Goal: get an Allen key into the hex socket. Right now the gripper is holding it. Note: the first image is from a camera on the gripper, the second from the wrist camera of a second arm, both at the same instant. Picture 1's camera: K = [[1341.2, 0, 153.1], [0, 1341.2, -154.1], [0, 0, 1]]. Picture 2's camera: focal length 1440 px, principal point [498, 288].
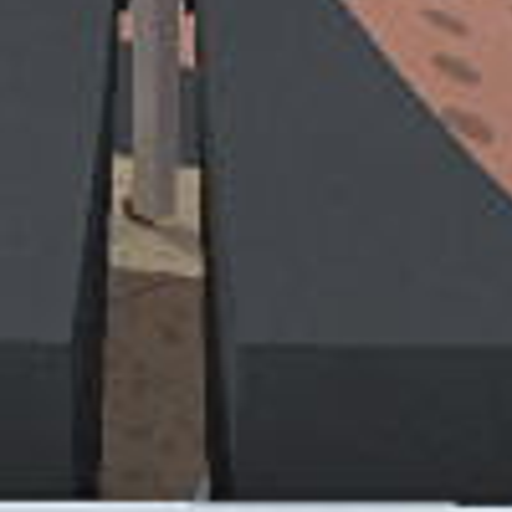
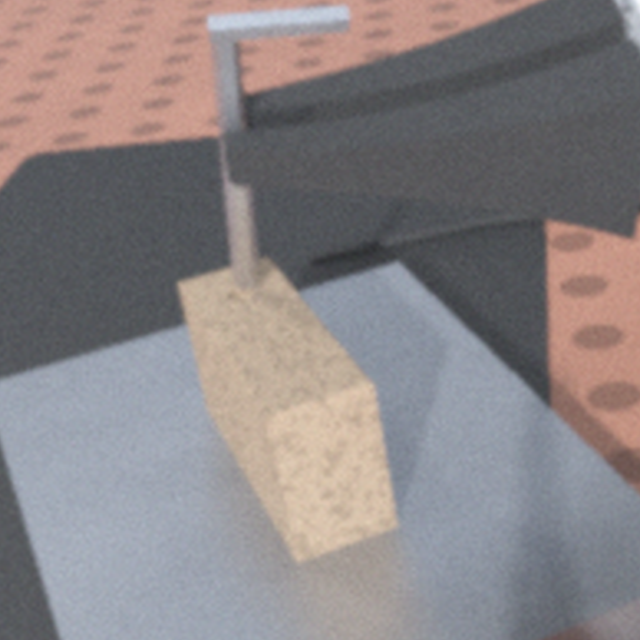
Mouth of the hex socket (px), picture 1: [143, 211]
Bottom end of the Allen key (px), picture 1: [155, 207]
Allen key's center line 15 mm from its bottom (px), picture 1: [156, 103]
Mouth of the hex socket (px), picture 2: [241, 294]
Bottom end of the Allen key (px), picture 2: [246, 283]
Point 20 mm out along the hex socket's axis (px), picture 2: [225, 215]
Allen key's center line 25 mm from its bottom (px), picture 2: [239, 202]
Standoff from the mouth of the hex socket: 1.9 mm
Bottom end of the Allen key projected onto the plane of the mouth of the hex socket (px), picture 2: [248, 291]
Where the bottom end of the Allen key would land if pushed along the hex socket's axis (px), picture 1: [150, 221]
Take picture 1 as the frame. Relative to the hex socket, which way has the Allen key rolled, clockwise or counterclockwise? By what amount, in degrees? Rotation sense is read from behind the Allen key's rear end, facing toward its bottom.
Hard to tell from this view: somewhere between 23° clockwise and 9° counterclockwise. A closer look or another angle would help.
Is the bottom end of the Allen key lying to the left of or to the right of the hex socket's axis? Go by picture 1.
Right
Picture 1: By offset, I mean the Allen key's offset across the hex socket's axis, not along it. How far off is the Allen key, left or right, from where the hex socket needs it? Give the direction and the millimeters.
1.1 mm right
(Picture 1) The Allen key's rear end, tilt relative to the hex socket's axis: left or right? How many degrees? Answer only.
Left, 17°
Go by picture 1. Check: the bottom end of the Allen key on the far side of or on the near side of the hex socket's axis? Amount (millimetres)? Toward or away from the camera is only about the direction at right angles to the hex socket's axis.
Near side, 1.3 mm
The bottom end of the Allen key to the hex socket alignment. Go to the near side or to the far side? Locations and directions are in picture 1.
Far side
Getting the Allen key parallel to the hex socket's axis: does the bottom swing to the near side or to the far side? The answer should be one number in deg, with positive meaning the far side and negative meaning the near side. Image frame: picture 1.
-10
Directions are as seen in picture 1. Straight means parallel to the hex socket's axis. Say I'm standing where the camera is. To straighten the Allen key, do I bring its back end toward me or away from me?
Away
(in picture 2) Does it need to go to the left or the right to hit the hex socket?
left
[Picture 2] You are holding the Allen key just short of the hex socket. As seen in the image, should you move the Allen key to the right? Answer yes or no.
No
